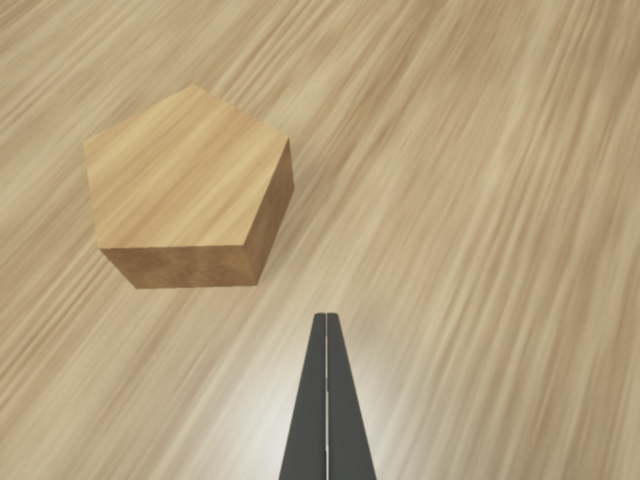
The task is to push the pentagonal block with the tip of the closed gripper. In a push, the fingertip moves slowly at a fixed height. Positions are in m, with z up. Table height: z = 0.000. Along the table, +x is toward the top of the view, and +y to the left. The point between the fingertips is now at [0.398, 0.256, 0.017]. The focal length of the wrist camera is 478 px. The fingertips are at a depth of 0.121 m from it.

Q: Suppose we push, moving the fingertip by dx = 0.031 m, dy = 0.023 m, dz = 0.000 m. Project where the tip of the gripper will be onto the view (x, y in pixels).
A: [243, 220]

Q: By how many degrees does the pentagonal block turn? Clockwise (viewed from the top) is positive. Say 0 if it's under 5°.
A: 0

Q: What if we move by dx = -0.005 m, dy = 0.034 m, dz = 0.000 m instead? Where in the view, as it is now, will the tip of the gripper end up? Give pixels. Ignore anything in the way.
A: [192, 341]

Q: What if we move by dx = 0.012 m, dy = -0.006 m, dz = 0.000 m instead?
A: [347, 280]
